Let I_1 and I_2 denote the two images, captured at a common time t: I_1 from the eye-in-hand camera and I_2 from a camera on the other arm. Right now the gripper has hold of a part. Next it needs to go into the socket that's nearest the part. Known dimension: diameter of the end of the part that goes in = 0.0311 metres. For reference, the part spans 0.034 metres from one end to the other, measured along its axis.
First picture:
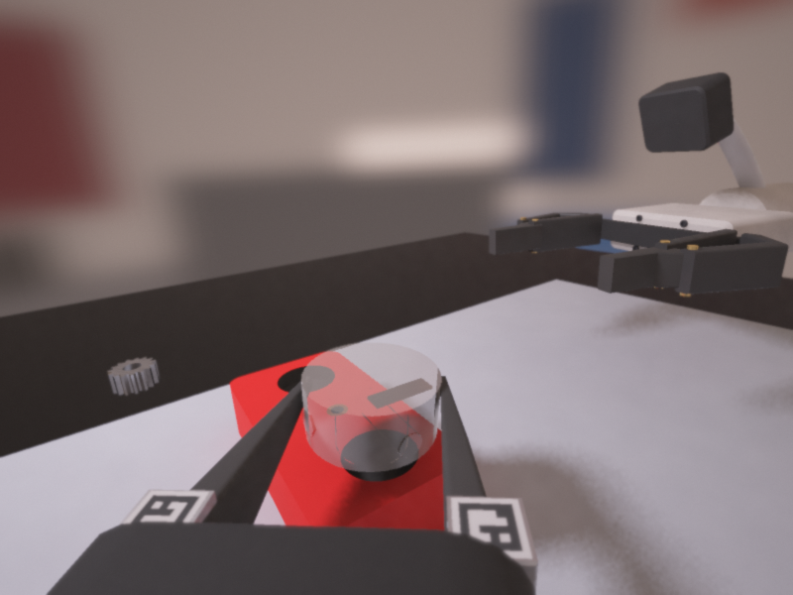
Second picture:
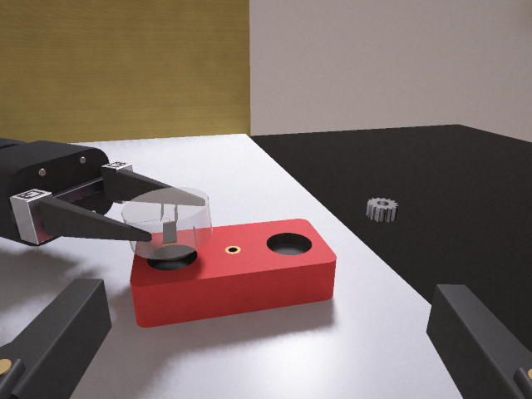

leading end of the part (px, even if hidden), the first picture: [371, 442]
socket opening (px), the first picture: [379, 453]
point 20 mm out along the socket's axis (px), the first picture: [376, 413]
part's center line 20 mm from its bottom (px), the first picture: [372, 403]
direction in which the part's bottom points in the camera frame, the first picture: [-0.02, 0.94, 0.35]
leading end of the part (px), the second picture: [174, 248]
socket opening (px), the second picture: [172, 256]
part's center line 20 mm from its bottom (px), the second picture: [169, 222]
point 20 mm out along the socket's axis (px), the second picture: [169, 230]
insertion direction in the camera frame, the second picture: [-0.01, 0.93, 0.38]
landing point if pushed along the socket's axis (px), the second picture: [175, 254]
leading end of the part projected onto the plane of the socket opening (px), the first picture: [372, 452]

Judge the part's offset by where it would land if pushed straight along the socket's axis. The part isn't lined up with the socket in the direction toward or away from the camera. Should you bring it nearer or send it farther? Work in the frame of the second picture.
Nearer

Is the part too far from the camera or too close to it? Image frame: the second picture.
Too far from the camera, by 2 mm.

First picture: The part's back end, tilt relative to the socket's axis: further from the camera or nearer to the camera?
nearer

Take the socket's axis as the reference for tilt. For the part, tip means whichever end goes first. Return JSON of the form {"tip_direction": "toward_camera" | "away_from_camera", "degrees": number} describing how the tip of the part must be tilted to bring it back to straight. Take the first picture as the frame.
{"tip_direction": "toward_camera", "degrees": 3}
